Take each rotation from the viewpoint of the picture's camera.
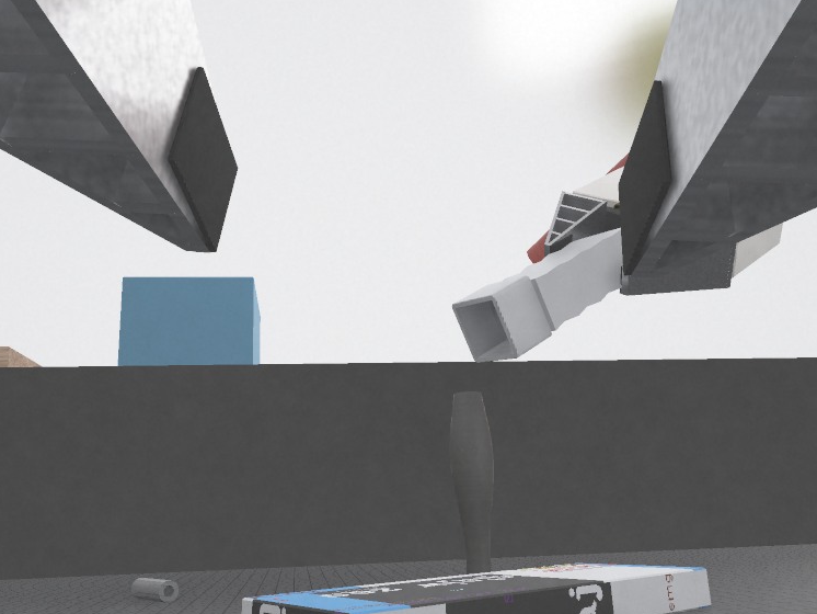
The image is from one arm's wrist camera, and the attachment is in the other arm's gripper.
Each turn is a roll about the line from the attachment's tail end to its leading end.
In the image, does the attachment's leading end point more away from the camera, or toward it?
toward

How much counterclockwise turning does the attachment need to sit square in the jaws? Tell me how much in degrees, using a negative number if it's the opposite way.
-27.2
